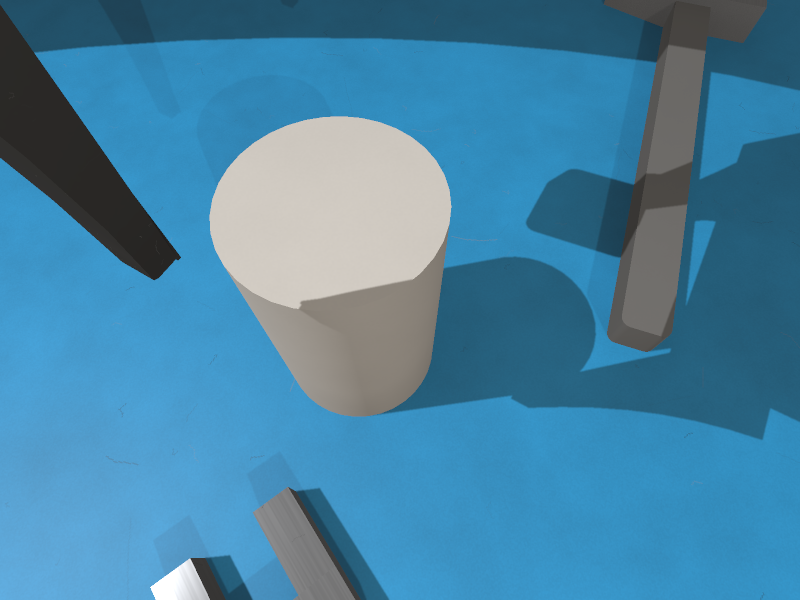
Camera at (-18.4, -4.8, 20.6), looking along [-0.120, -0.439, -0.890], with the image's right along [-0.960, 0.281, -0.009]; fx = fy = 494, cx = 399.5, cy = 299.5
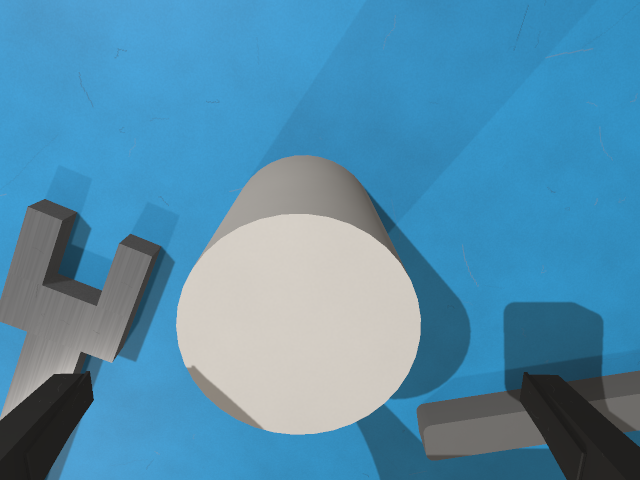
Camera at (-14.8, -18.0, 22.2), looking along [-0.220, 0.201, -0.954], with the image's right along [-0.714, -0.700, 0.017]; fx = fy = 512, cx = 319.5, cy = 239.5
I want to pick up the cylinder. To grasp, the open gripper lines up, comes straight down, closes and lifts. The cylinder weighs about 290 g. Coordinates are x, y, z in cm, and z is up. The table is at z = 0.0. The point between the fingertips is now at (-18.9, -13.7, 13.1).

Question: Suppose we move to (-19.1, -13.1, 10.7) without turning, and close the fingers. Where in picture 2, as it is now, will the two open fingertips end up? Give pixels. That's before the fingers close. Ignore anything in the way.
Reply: (123, 350) and (469, 351)

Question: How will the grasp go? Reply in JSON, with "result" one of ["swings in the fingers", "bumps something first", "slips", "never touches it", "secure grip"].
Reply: {"result": "never touches it"}
